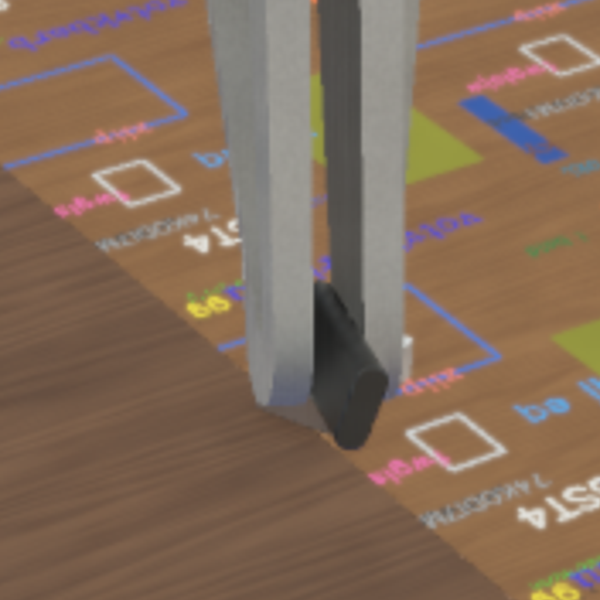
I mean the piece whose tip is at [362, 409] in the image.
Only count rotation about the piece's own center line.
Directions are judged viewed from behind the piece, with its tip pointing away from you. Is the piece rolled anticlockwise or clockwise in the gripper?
Anticlockwise
